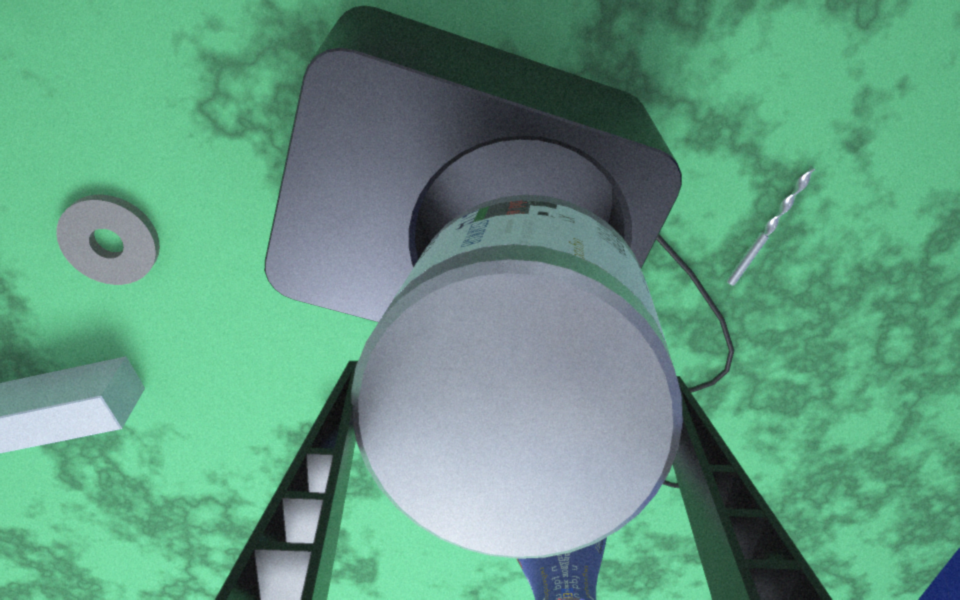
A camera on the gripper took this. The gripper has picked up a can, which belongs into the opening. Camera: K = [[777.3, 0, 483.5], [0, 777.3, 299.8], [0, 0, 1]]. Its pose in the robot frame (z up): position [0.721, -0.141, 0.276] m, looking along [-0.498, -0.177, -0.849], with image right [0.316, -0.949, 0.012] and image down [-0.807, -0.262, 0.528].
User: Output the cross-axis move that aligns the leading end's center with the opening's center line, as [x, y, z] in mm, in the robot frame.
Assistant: [0.0, 0.0, 0.0]
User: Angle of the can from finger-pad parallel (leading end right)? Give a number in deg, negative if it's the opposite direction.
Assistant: +7
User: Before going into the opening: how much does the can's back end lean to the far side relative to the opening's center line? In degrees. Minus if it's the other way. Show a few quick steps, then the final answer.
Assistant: Leading end at (527, 310)
50 mm back along its center line: (517, 389)
If it were straight, that would be at (541, 434)
The difference has a component of 42.5 px to the near side
At about 3.58 px/mm, that's 42.5 / 3.58 = 11.9 mm
Its back end leans asin(11.9 / 50) = 14° that way, so its leading end points to the far side
=> -14
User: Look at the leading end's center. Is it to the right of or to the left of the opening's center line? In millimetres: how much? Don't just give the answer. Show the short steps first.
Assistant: Leading end at (527, 310), opening at (520, 243)
Gap along the axis ≈ 39.7 mm
Pushed straight in, it lands at (520, 243)
Its miss has a component of 0.1 px right
Scale that way ≈ 3.17 px/mm
Offset = 0.1 / 3.17 = 0.0 mm
=> 0.0 mm
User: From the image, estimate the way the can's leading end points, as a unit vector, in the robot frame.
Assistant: [-0.18, -0.18, -0.97]
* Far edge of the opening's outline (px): (529, 329)
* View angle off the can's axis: 20 degrees
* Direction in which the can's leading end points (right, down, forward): [0.10, -0.32, 0.94]
